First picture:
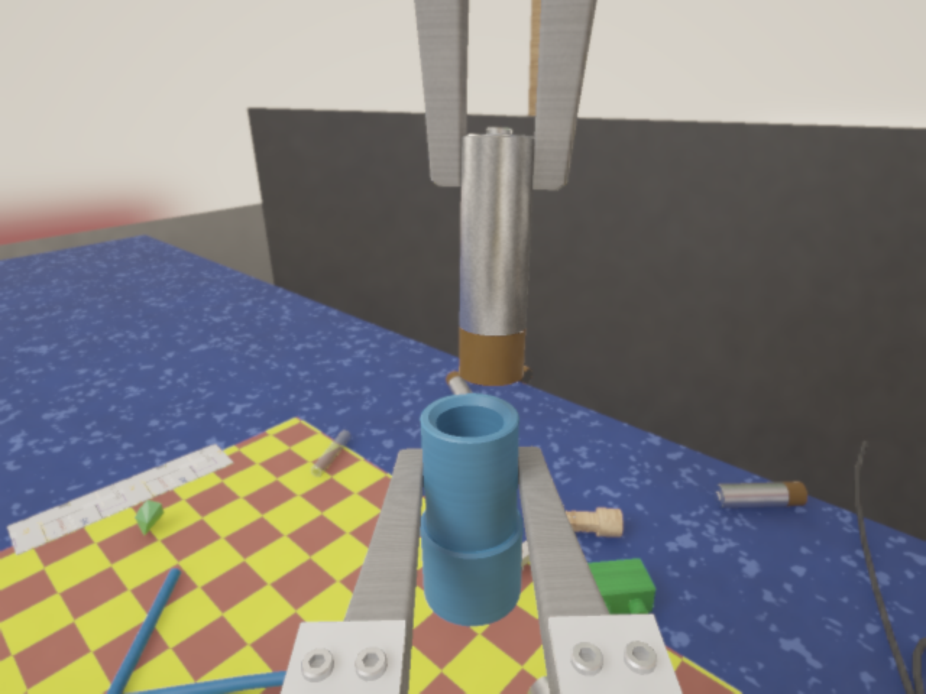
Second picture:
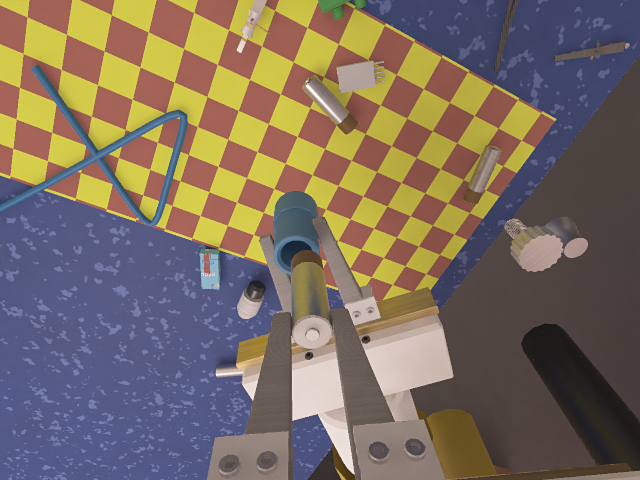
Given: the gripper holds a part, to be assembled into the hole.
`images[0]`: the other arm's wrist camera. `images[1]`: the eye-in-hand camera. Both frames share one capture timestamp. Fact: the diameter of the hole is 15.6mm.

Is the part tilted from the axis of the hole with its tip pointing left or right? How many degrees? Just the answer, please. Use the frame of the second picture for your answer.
Left, 1°
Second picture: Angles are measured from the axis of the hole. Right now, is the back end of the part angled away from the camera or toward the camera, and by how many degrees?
Toward the camera, 4 degrees
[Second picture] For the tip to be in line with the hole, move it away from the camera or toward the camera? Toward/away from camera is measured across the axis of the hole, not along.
Away
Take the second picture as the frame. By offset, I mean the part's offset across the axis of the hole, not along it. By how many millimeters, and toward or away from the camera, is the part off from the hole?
1.8 mm toward the camera.
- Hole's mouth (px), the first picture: [469, 415]
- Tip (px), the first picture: [491, 374]
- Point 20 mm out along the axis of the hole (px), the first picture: [468, 333]
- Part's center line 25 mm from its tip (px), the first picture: [494, 263]
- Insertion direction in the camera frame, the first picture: [0.02, 0.92, 0.39]
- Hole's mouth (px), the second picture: [296, 256]
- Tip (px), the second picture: [306, 263]
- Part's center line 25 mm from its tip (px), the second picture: [309, 293]
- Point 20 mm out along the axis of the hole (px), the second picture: [297, 280]
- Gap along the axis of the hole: 9.9 mm
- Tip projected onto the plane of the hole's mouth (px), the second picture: [306, 252]
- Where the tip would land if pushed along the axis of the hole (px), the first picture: [491, 414]
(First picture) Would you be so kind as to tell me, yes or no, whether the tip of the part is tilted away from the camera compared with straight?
No
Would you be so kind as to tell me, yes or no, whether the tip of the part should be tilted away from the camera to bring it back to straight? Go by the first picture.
Yes
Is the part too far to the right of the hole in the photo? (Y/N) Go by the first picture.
Y
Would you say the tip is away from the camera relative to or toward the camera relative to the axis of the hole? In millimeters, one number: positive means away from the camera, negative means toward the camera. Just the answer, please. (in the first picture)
0.5
